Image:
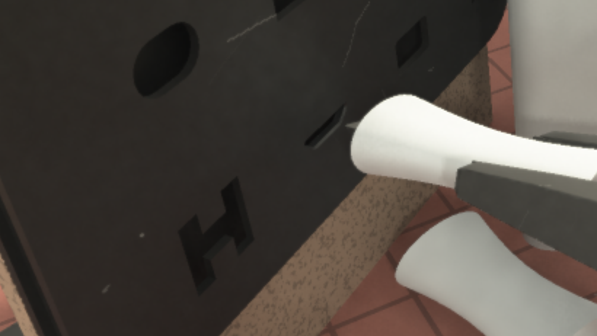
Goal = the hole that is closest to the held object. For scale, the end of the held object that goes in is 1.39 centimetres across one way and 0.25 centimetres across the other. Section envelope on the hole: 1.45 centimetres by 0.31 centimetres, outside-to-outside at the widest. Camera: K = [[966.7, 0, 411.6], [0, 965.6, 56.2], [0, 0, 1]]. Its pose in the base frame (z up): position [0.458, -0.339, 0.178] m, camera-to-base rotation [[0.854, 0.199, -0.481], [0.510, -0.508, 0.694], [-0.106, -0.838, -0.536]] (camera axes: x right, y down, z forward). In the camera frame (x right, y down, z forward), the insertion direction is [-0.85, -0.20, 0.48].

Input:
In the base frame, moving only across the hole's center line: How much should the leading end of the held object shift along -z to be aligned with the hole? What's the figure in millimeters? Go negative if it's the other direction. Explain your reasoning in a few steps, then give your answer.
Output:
Move toward the bottom of the picture ≈ 2.7 mm, along [0.00, -0.69, -0.73]
Move to the far side ≈ -2.5 mm, along [0.00, 0.73, -0.69]
z: 2.7 × -0.73 + -2.5 × -0.69 = -0.2 mm
=> 0.2

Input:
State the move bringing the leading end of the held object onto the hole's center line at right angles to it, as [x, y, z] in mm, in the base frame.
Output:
[0.0, -3.6, -0.3]

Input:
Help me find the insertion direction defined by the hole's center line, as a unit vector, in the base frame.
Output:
[-1.00, 0.00, 0.00]

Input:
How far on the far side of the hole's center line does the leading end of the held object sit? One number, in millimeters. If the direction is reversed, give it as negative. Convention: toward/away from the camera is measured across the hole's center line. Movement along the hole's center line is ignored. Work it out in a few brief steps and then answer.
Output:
Tip at (363, 125), hole at (327, 128)
Gap along the axis ≈ 6.6 mm
Pushed straight in, it lands at (337, 118)
Its miss has a component of 6.3 px to the far side
Scale that way ≈ 2.58 px/mm
Offset = 6.3 / 2.58 = 2.4 mm
=> 2.4

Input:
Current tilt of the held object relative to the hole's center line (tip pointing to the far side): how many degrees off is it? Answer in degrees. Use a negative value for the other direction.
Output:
2

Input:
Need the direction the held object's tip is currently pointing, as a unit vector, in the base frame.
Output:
[-1.00, 0.04, -0.02]

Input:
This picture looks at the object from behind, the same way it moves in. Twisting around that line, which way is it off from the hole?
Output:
Clockwise.

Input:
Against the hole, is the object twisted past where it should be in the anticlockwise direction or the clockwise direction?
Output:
clockwise

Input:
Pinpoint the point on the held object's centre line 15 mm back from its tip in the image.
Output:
(424, 143)

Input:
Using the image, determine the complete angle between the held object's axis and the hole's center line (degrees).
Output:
2 degrees
